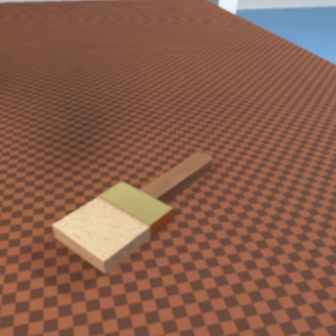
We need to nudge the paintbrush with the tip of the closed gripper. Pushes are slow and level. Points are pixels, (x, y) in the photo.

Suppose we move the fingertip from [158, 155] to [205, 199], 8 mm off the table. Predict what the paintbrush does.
It slides, and turns clockwise by about 35° (seen from above).
